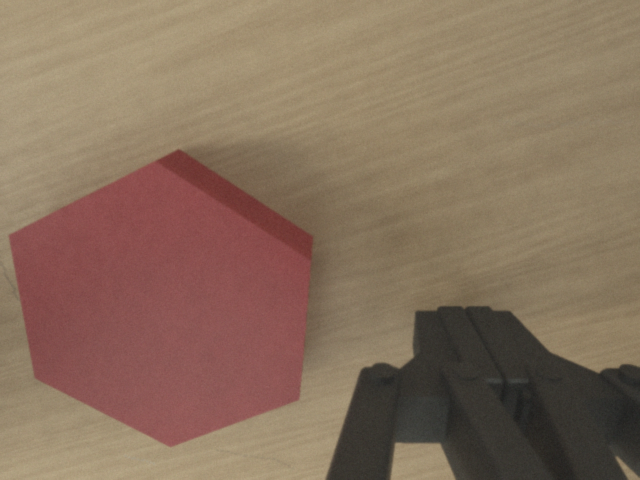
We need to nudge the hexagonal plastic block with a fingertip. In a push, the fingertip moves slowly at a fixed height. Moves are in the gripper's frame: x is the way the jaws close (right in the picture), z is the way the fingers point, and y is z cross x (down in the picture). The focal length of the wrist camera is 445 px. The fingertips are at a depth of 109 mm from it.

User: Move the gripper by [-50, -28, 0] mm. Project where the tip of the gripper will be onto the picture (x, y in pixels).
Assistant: [250, 222]

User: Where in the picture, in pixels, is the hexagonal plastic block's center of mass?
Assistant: [174, 307]

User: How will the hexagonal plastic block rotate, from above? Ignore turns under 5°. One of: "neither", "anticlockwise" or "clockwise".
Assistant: anticlockwise

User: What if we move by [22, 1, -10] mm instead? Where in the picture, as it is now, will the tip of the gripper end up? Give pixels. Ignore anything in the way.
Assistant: [571, 357]

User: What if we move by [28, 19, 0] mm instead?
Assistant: [562, 393]

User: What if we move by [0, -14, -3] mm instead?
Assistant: [470, 283]
